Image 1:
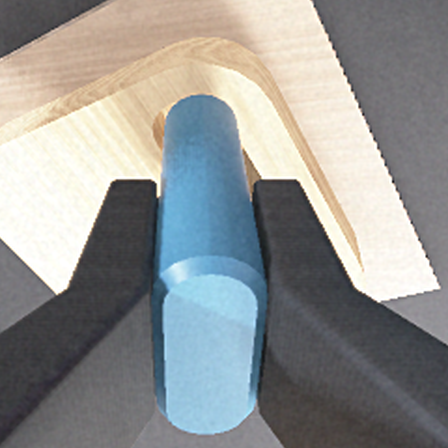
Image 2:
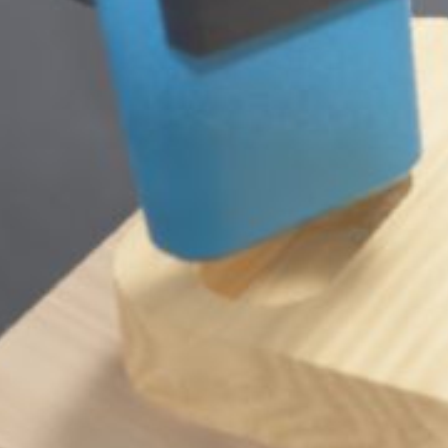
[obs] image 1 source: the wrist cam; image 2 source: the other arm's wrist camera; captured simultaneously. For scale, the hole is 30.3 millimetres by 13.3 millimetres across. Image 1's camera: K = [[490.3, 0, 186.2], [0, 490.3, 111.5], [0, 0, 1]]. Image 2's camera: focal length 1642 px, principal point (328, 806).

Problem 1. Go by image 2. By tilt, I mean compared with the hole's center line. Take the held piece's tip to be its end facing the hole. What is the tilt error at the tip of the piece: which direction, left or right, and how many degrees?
Right, 7°
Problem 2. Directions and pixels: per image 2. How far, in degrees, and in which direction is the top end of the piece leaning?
7° to the left
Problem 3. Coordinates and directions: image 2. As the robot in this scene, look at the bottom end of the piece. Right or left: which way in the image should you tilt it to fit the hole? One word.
left
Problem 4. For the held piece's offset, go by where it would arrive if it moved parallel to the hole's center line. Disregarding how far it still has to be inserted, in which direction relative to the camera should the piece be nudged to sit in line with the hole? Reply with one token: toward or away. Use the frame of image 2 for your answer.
away
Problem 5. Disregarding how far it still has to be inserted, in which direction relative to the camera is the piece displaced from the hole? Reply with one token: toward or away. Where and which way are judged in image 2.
toward
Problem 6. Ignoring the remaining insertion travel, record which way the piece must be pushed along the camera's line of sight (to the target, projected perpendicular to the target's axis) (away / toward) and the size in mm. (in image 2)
Away, 3.9 mm
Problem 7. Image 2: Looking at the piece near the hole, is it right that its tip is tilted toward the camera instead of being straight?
Yes
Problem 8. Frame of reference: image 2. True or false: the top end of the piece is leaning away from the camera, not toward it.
True
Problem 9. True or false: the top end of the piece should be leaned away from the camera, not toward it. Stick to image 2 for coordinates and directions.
False
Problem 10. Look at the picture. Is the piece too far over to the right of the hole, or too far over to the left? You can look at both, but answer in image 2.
left
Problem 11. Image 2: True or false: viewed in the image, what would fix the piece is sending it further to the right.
True
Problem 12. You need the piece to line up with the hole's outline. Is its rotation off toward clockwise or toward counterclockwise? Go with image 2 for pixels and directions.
It's off toward clockwise.
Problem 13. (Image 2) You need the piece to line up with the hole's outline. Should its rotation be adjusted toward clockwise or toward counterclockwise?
It should be adjusted toward counterclockwise.
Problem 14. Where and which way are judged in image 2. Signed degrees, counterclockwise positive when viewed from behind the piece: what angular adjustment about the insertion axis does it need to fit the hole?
+29
